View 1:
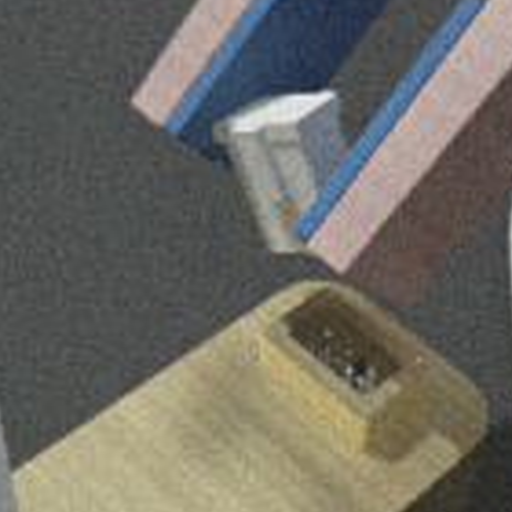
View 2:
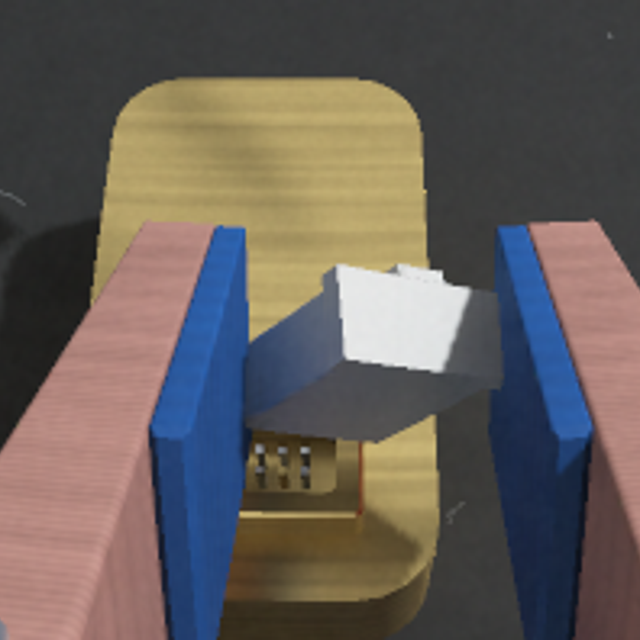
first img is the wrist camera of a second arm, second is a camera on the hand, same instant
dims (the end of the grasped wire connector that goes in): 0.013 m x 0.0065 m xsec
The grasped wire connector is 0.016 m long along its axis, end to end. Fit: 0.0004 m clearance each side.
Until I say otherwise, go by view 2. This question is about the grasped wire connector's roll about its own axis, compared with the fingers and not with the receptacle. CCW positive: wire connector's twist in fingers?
+6°

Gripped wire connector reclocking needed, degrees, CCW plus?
-6°

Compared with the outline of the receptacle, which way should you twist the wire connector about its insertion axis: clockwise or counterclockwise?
Twist it clockwise.

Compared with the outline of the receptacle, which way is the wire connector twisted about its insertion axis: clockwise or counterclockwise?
It's twisted counterclockwise.

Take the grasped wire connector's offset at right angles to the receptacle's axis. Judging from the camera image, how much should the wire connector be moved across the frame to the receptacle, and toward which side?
4.9 mm toward the left

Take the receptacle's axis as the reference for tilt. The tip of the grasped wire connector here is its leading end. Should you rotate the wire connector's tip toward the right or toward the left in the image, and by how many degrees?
Toward the right, 33°

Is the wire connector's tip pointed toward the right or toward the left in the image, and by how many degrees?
Toward the left, 33°
